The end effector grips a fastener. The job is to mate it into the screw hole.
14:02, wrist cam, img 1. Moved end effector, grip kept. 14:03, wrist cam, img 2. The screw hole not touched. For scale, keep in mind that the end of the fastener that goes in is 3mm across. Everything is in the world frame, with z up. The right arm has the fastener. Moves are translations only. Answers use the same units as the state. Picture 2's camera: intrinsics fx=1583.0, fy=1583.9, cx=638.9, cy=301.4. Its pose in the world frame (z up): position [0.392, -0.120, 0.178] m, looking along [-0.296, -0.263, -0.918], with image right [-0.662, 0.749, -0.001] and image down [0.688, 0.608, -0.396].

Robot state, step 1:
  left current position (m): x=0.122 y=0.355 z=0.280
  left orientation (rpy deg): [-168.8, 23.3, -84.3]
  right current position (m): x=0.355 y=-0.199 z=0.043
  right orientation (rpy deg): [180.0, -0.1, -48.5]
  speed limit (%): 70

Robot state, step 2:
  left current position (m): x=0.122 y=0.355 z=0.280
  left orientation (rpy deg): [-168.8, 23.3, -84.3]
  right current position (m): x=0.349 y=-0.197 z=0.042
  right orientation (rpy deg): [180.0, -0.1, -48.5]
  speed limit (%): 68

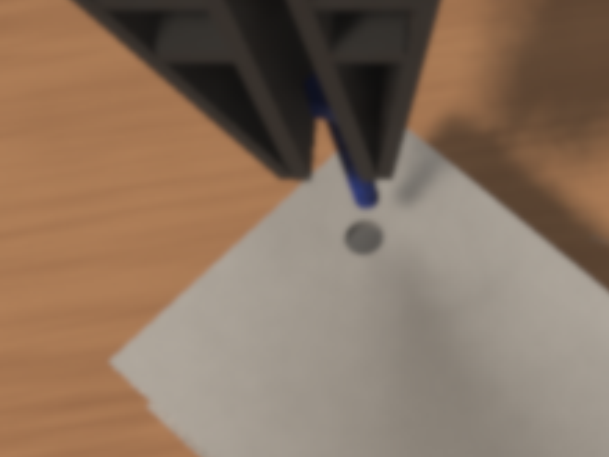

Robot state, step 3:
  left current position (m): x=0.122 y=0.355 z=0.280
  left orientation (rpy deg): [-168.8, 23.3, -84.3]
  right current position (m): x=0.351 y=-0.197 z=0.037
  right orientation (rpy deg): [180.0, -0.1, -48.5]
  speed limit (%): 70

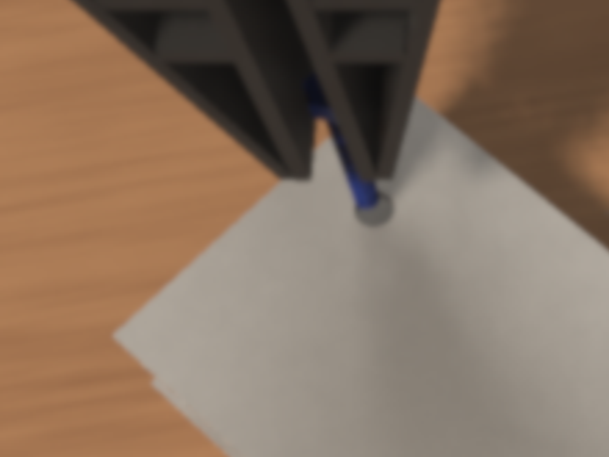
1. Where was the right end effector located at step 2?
x=0.349 y=-0.197 z=0.042
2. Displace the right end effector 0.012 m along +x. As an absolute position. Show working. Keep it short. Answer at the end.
Now at x=0.351 y=-0.197 z=0.037
Move by x=0.012 y=0.000 z=0.000
x: 0.351 + 0.012 = 0.363
y: -0.197 + 0.000 = -0.197
z: 0.037 + 0.000 = 0.037
Final answer: x=0.363 y=-0.197 z=0.037
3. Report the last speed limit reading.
70%
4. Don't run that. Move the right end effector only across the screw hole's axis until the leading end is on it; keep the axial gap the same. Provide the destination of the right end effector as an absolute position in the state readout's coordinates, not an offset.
x=0.351 y=-0.197 z=0.037
